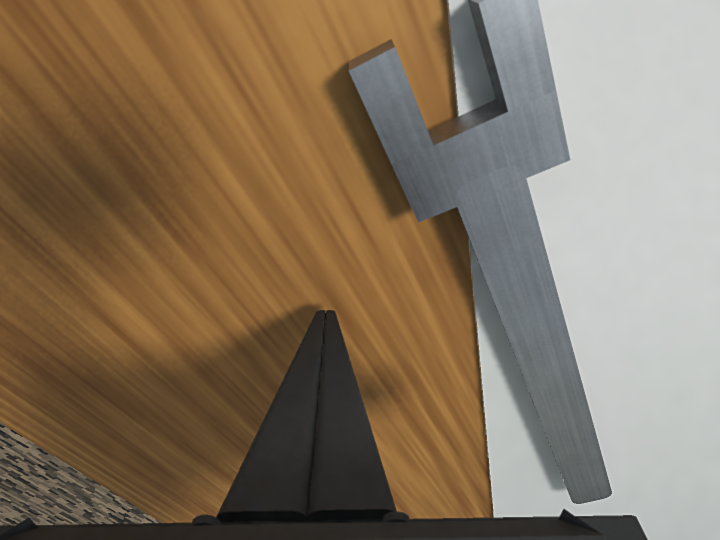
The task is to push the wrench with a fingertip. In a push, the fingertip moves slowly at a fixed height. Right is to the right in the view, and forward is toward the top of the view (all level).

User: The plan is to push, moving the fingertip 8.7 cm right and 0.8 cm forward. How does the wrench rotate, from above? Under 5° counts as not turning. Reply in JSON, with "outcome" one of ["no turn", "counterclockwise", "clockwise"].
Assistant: {"outcome": "clockwise"}

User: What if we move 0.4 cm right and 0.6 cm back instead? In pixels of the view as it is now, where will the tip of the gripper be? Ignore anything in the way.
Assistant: (338, 327)

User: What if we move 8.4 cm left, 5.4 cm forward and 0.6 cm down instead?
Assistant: (20, 159)
